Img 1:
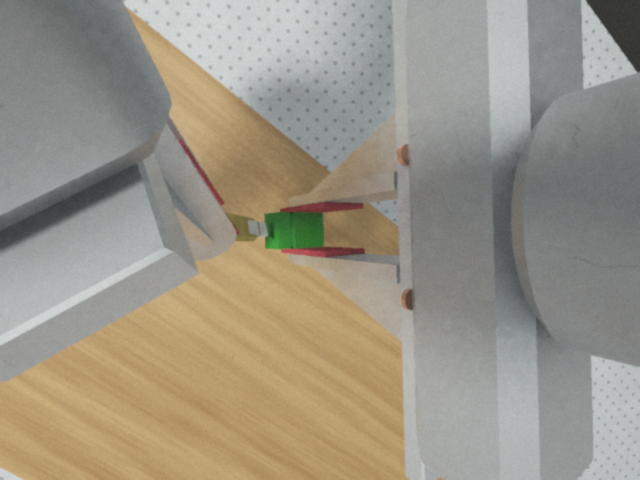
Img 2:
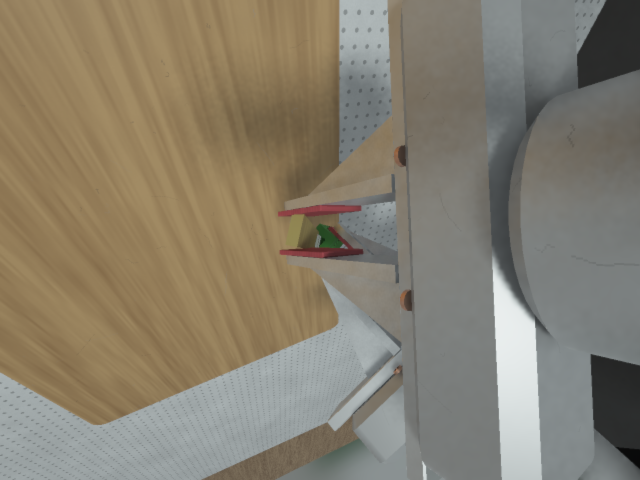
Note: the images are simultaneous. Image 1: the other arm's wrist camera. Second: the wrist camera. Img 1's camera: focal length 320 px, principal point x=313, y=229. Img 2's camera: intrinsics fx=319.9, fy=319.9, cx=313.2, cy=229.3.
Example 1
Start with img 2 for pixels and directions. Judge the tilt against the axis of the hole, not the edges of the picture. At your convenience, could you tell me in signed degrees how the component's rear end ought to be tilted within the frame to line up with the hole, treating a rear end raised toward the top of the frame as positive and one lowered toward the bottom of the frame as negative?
-6°
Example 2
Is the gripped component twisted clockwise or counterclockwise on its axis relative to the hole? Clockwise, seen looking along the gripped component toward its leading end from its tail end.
counterclockwise
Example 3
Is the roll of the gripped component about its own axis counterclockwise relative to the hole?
yes
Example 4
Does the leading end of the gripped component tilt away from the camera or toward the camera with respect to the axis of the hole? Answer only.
away
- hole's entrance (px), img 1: x=271, y=231
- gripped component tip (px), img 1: x=264, y=231
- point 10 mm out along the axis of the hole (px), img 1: x=248, y=231
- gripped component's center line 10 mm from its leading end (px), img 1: x=241, y=228
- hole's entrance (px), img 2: x=318, y=241
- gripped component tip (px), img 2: x=316, y=241
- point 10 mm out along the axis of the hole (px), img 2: x=311, y=241
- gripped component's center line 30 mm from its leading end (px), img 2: x=299, y=232
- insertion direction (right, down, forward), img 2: [0.33, 0.07, 0.94]
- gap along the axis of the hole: 0.0029 m
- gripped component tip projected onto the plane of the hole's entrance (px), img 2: x=318, y=242
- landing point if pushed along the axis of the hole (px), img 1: x=271, y=231
